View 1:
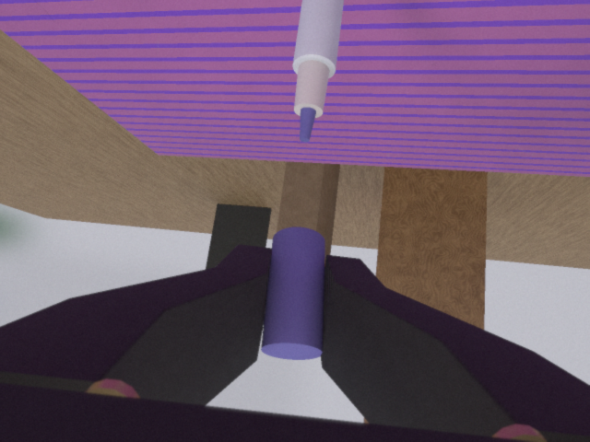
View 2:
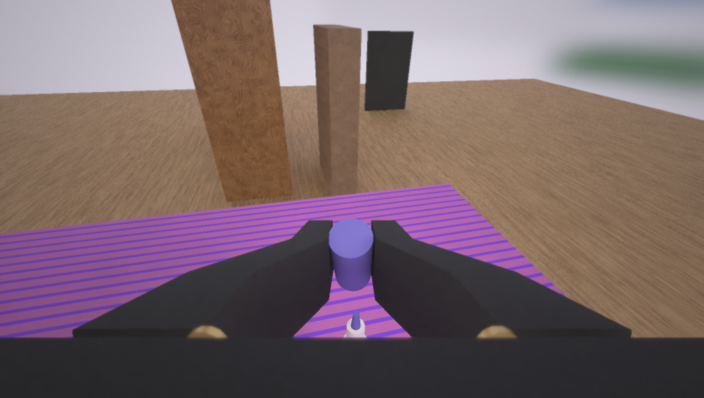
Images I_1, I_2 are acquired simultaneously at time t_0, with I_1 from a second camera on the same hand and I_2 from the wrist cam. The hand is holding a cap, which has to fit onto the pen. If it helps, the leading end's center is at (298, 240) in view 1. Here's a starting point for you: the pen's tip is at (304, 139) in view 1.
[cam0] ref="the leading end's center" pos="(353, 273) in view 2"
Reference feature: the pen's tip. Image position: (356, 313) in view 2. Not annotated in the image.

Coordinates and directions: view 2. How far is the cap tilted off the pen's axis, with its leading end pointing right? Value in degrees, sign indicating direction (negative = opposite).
2
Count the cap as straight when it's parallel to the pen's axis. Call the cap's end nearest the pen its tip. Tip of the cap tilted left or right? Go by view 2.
Right
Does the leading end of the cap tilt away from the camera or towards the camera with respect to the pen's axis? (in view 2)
Away
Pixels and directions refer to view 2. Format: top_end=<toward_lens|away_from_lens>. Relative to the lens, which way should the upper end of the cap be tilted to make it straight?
top_end=away_from_lens
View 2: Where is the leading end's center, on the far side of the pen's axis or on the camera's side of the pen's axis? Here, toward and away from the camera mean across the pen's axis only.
Camera's side
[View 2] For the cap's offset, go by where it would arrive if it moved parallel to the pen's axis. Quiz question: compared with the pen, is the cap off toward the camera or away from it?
Toward it
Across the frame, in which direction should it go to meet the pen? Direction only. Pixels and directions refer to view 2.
right
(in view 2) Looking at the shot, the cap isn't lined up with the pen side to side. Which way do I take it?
Right
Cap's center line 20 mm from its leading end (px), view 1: (294, 309)
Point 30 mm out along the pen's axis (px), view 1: (291, 236)
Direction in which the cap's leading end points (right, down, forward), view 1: [0.06, -0.84, 0.54]
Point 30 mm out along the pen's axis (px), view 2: (357, 270)
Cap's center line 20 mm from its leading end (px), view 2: (351, 251)
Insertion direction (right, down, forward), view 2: [-0.02, 0.84, 0.55]
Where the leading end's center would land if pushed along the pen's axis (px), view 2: (351, 320)
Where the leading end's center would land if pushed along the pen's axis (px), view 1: (312, 136)
